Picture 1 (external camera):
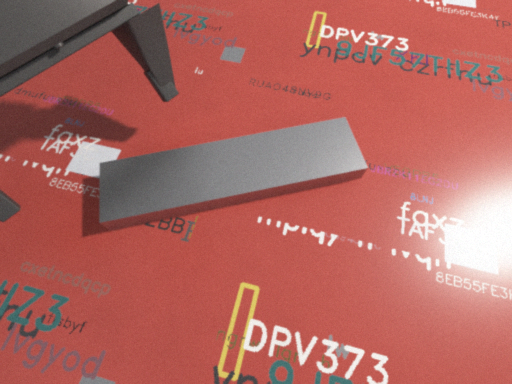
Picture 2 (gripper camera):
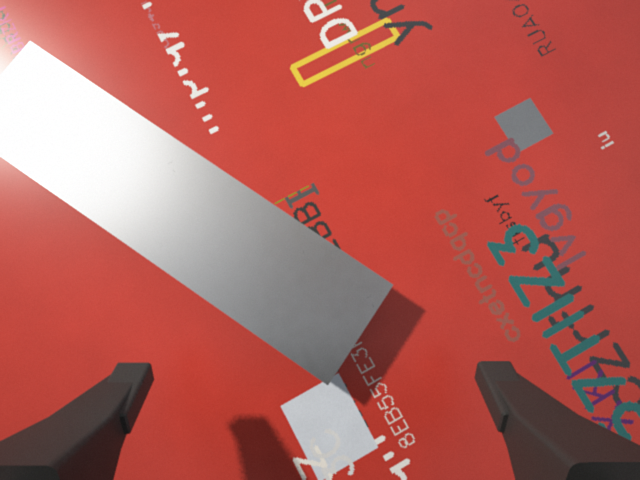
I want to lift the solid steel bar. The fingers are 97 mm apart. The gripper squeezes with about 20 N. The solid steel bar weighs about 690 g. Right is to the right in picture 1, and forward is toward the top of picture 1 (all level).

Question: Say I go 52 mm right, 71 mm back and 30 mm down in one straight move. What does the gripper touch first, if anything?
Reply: The solid steel bar
